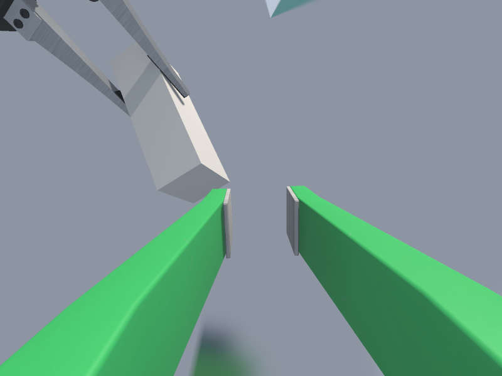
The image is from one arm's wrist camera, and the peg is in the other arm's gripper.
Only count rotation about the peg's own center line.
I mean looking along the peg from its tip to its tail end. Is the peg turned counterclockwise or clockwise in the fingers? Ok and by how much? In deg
13 degrees clockwise

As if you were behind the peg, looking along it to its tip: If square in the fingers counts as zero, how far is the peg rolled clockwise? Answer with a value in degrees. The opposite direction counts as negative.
-13

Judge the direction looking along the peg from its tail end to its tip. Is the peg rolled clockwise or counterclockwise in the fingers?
counterclockwise

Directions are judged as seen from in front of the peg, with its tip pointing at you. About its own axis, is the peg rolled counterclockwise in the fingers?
no
